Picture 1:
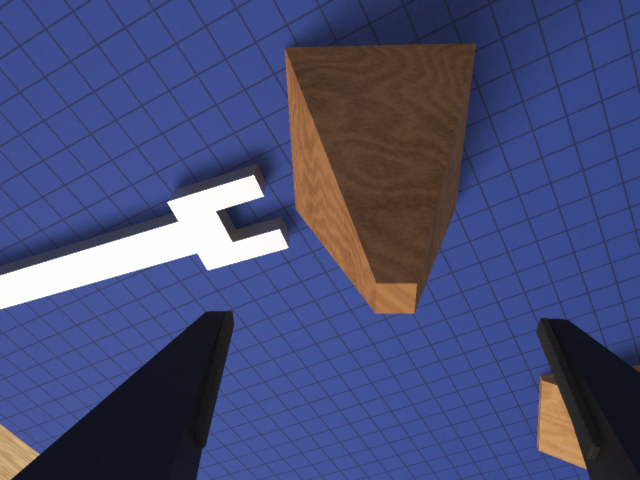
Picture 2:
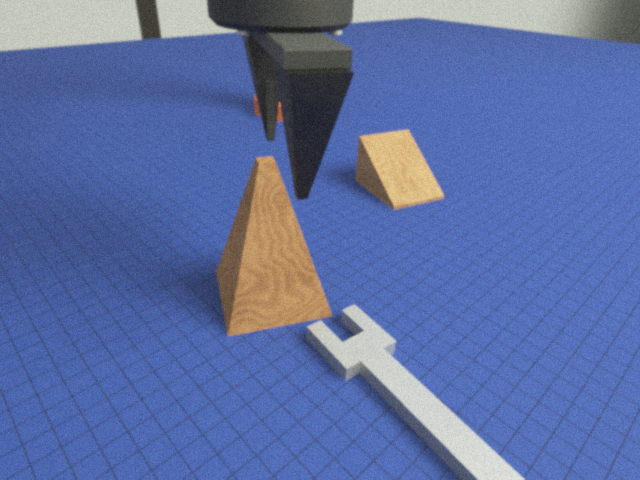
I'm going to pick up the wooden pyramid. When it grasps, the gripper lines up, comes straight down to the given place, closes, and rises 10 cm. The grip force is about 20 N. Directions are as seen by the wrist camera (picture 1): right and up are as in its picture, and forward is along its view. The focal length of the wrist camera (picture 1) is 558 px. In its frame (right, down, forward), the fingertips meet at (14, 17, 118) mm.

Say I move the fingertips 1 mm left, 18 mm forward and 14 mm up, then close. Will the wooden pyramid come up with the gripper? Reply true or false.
true

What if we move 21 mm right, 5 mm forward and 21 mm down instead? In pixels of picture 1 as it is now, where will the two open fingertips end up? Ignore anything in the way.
(330, 410) and (623, 418)

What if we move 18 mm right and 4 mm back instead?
(317, 319) and (632, 327)

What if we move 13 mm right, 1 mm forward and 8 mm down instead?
(294, 354) and (595, 361)

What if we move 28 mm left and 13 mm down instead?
(100, 379) and (402, 387)

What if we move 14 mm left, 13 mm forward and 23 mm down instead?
(184, 408) and (456, 416)

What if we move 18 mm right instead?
(316, 317) and (621, 324)

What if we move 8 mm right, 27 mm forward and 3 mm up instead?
(279, 289) and (526, 295)
